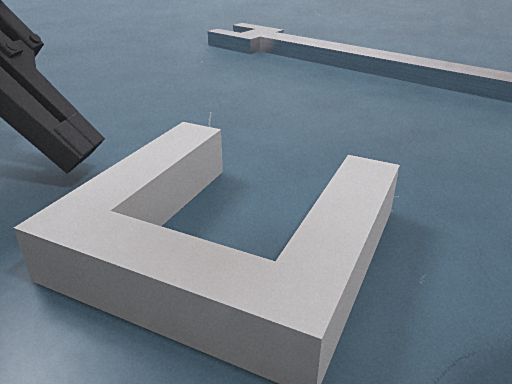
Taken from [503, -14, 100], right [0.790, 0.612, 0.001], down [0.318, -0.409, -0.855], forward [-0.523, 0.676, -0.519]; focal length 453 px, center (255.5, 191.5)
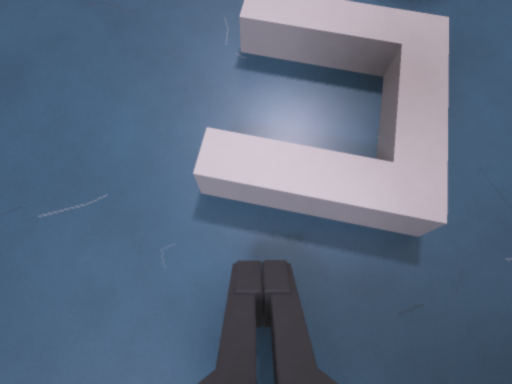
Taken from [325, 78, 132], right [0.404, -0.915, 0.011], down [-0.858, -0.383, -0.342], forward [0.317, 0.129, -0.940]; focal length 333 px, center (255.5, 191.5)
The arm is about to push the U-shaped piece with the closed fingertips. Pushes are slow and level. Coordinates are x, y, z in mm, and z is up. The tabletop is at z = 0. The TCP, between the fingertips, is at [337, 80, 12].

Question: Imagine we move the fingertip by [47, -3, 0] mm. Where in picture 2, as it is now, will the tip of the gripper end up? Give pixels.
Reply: [316, 169]

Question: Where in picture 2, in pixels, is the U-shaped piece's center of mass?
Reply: [347, 106]

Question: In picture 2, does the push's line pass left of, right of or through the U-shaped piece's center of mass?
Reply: Through it

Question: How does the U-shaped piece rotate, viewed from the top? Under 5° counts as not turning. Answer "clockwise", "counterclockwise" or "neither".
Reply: neither
